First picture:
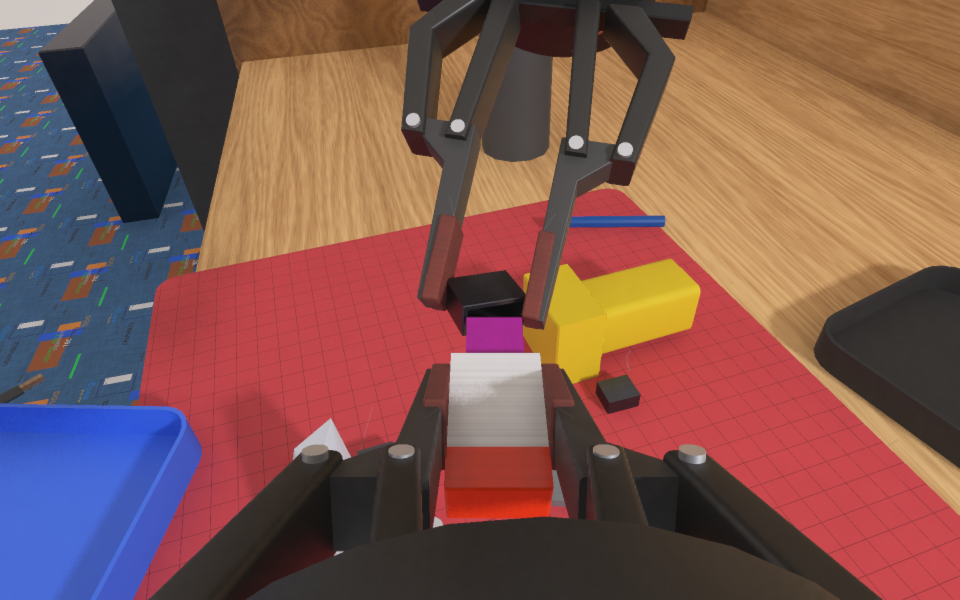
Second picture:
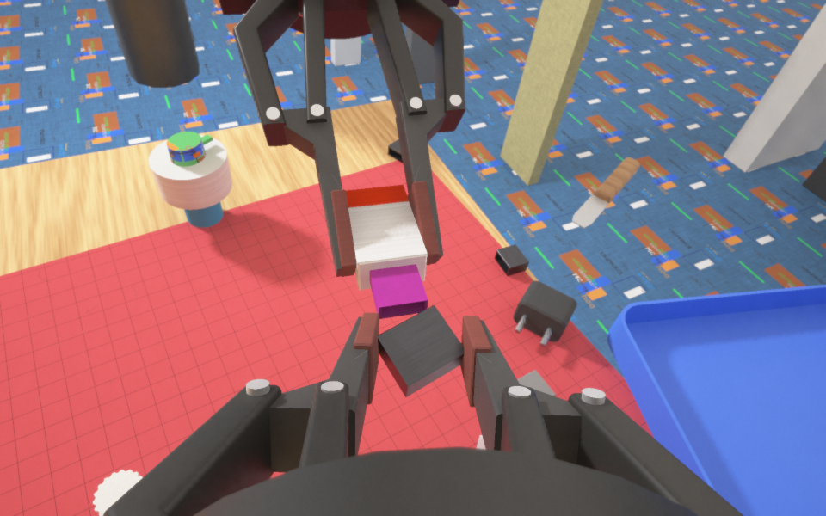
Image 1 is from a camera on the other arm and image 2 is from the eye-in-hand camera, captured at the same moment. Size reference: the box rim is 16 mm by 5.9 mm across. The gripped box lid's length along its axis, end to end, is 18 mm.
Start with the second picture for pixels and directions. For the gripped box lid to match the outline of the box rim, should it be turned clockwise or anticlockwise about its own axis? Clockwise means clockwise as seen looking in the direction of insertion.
Clockwise
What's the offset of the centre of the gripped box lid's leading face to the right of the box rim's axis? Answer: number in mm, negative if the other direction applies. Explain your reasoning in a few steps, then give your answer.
Leading end at (404, 326), box rim at (403, 309)
Gap along the axis ≈ 5.2 mm
Pushed straight on, it lands at (401, 314)
Its miss has a component of 2.9 px to the left
Scale that way ≈ 3.13 px/mm
Offset = 2.9 / 3.13 = 0.9 mm
Answer: -0.9
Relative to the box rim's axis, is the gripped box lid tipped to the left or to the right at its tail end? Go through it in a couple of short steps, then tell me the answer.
Leading end at (404, 326)
10 mm back along its center line: (421, 352)
If it were straight, that would be at (412, 352)
The difference has a component of 9.5 px to the right
At about 3.3 px/mm, that's 9.5 / 3.3 = 2.9 mm
Its tail end leans asin(2.9 / 10) = 17° that way, so its leading end points to the left
Answer: Right
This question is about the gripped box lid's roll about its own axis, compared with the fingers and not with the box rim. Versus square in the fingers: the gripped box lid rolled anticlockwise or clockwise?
Clockwise
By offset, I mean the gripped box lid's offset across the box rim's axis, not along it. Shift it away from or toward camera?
Toward
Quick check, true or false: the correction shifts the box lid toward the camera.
True
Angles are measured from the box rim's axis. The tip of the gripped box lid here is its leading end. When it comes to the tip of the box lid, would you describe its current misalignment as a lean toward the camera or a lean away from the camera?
Toward
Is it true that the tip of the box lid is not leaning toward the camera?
No
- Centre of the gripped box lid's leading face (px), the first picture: (495, 316)
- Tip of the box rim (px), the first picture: (494, 324)
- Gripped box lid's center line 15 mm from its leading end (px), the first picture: (478, 293)
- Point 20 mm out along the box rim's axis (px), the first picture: (492, 278)
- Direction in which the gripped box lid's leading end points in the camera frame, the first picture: [0.34, 0.48, -0.81]
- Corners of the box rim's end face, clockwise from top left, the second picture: (378, 307), (428, 300), (426, 311), (378, 319)
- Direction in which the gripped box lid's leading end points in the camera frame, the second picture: [-0.53, -0.74, 0.41]
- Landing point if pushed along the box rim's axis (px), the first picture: (495, 329)
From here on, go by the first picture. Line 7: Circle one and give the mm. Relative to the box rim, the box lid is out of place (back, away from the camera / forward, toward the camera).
Back, away from the camera, 2.0 mm
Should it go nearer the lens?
Yes
